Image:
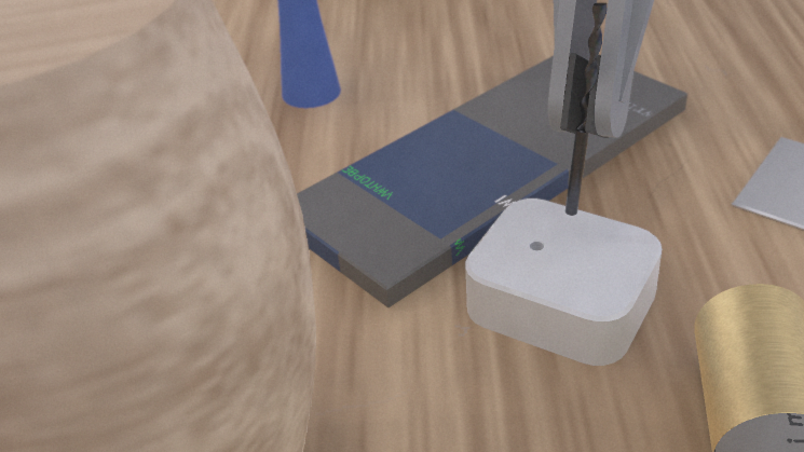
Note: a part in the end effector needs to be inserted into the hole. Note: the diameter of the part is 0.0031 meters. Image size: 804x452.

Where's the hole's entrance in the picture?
[536, 245]

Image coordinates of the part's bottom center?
[571, 212]

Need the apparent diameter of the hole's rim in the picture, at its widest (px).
14

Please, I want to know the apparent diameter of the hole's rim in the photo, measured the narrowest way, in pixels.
9

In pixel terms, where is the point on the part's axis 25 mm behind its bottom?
[582, 129]

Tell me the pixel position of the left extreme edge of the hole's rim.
[529, 244]

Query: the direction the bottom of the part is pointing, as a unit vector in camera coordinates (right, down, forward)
[-0.03, 0.77, 0.64]

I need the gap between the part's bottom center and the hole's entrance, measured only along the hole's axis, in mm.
8.1

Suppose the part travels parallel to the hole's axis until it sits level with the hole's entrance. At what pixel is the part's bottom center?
[569, 237]

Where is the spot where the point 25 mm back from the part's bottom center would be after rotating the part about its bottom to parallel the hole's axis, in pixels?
[575, 127]

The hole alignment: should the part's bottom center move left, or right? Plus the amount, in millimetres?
8.2 mm left

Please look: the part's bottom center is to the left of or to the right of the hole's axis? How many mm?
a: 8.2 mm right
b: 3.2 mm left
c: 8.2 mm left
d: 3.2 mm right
a

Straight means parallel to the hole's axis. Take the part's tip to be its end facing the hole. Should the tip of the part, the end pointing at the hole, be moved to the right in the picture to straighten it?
Yes

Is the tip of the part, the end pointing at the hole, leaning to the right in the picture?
No

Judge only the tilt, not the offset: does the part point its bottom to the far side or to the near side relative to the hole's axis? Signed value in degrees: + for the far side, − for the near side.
+1

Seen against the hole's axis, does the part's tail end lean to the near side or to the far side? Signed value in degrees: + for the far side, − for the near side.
-1

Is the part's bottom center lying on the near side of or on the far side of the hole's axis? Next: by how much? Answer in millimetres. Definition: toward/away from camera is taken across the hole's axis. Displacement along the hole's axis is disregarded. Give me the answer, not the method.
3.5 mm to the far side

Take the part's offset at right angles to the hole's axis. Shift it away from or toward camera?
Toward
